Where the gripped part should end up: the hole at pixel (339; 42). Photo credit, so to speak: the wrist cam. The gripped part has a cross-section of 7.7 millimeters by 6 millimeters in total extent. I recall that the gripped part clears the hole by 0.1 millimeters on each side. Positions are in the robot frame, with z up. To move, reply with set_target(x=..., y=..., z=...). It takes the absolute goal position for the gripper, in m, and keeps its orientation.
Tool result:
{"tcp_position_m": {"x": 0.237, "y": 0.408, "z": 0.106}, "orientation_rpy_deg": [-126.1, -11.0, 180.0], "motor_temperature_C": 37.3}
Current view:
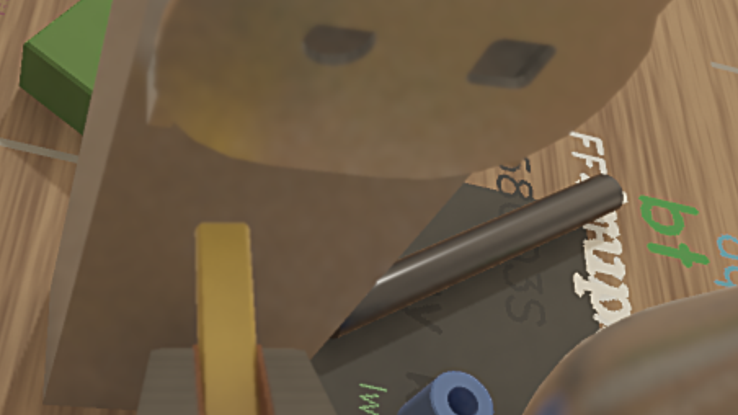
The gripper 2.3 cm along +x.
set_target(x=0.260, y=0.408, z=0.106)
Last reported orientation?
[-126.1, -11.0, 180.0]
